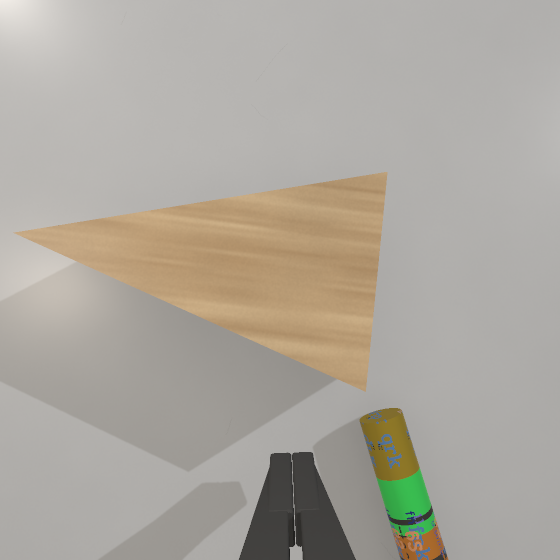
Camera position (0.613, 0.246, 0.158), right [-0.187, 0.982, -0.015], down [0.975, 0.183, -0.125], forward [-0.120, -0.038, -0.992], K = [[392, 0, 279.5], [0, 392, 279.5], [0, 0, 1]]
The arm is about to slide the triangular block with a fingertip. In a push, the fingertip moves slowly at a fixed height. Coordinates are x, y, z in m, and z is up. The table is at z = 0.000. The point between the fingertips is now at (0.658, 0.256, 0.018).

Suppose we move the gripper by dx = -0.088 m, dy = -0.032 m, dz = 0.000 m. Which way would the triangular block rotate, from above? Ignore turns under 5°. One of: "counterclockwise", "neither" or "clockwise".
counterclockwise

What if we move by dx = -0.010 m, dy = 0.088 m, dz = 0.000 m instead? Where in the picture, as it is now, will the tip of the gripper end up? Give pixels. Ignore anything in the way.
(556, 488)

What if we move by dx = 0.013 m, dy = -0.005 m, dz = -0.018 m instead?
(272, 483)

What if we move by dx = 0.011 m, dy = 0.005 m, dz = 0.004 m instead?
(300, 507)

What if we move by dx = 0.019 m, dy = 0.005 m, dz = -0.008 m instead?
(296, 517)
